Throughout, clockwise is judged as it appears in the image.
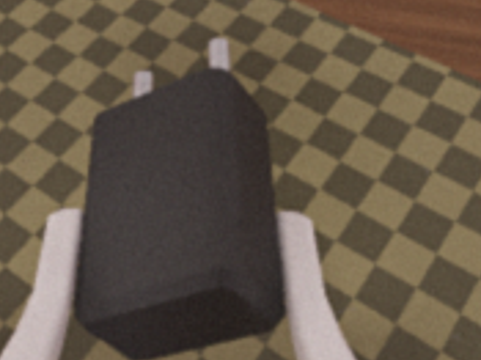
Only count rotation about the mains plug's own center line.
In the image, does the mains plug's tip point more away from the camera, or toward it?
away
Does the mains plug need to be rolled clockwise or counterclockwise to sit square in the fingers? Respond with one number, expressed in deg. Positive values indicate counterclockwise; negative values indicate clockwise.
-32
